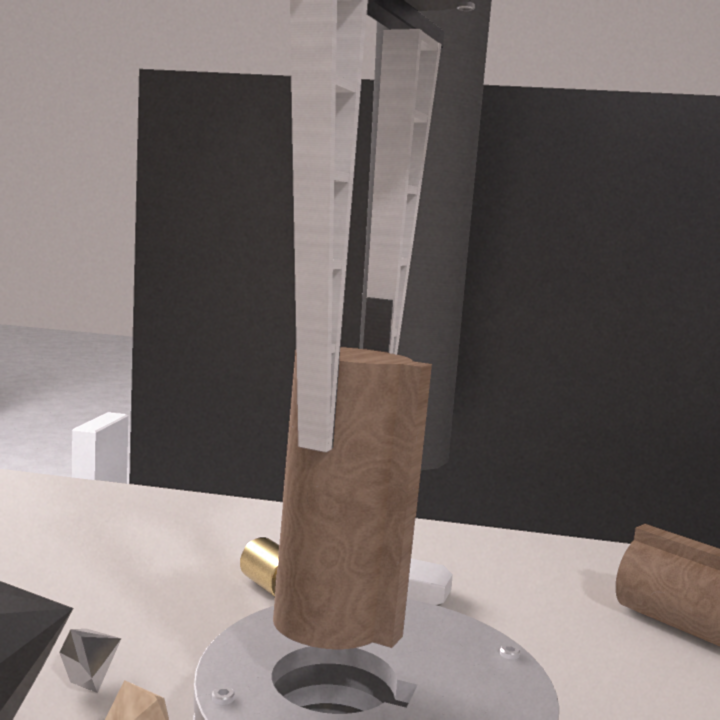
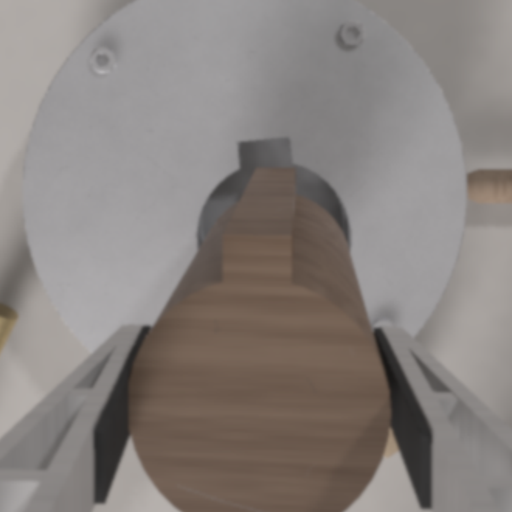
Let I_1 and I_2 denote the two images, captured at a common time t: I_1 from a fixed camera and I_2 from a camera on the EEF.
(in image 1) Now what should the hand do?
Swing the held keyed piece's rear end 2° closer to the camera, pivoting on its tip. Roll it 6° counterclockwise, as seen from its rear end. Move the held keyed piece 2.9 mm right. Then push it straight in.
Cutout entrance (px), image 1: (334, 676)
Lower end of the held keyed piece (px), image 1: (329, 622)
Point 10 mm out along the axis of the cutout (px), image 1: (336, 647)
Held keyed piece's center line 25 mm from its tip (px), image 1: (336, 546)
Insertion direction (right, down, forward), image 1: [-0.07, 0.98, 0.17]
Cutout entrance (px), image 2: (273, 238)
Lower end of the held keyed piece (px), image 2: (276, 265)
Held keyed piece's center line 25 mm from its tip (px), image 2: (272, 293)
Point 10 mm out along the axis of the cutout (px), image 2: (274, 246)
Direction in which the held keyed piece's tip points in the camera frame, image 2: [0.08, -0.02, 1.00]
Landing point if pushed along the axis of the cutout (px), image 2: (274, 250)
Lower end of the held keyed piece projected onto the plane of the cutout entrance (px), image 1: (325, 674)
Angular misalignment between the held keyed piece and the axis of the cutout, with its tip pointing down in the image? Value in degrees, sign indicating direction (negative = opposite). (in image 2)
0
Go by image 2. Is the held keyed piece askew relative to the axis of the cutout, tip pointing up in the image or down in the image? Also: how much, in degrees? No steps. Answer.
0°
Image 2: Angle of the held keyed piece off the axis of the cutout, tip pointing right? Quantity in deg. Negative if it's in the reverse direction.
3
